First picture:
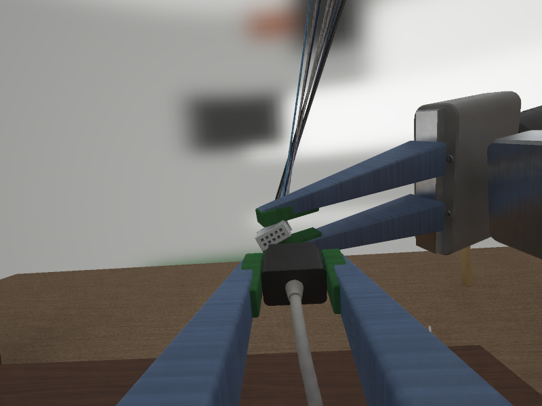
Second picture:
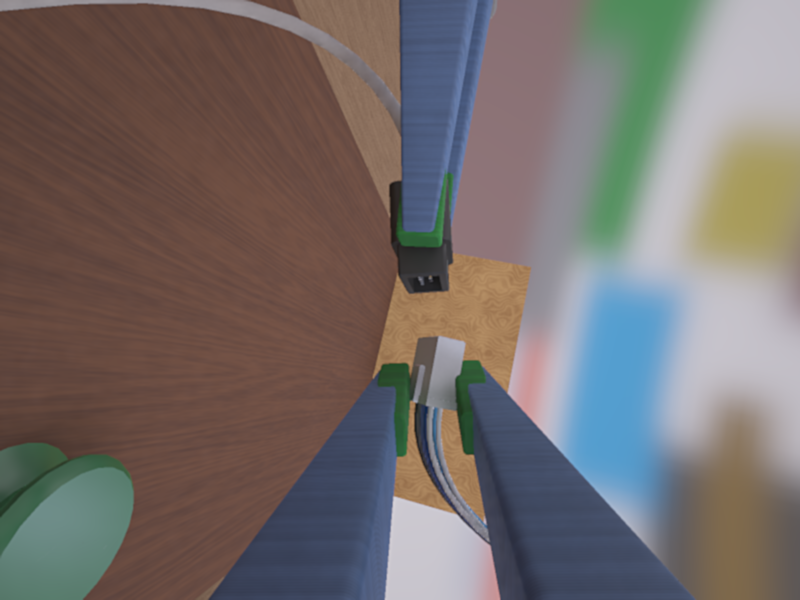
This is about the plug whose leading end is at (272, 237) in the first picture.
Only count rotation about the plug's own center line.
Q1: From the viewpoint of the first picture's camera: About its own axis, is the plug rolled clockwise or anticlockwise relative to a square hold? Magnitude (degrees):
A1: 22° anticlockwise
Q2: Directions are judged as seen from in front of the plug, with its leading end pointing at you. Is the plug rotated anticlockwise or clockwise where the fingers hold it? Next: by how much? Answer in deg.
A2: 22° anticlockwise
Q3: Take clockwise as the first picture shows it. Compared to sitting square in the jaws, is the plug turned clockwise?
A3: No
